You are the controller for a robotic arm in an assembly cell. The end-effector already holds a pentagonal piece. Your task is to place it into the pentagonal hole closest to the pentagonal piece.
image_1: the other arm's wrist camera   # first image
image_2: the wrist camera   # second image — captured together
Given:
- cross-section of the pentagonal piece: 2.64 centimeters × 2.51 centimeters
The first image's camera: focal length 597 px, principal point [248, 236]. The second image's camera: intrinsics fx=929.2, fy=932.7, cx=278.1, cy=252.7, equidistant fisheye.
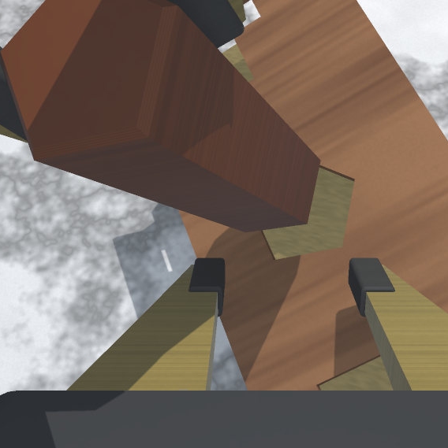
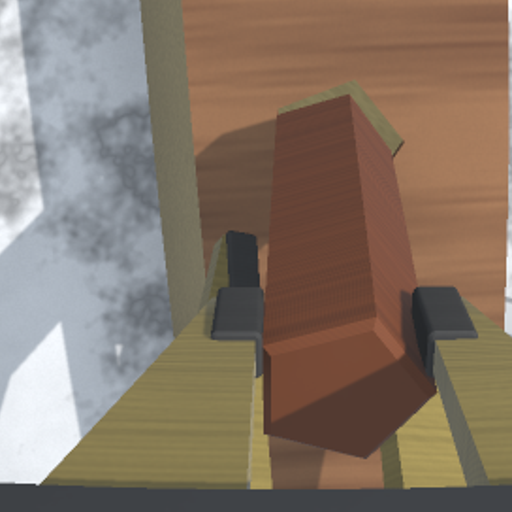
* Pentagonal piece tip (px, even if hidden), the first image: [273, 186]
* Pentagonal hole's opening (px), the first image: [301, 208]
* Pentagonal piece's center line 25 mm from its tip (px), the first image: [240, 164]
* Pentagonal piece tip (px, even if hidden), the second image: [327, 147]
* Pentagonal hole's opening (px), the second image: [336, 145]
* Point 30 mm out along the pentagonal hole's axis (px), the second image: [344, 180]
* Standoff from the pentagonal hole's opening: 13.8 mm
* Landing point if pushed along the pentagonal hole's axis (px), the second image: [324, 133]
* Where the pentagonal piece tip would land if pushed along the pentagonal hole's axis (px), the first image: [289, 203]
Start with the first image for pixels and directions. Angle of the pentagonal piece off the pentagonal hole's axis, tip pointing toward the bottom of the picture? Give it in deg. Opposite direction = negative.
-10
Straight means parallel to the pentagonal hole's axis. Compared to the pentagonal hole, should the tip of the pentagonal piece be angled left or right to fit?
Right.
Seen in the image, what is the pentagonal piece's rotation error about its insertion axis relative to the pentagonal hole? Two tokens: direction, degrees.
clockwise 3
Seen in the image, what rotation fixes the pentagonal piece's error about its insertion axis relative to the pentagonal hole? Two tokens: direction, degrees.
anticlockwise 3
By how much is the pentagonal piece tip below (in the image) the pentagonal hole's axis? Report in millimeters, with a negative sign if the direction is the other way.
-1.8
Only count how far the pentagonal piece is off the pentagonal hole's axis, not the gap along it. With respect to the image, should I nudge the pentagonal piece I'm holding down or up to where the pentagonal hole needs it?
down
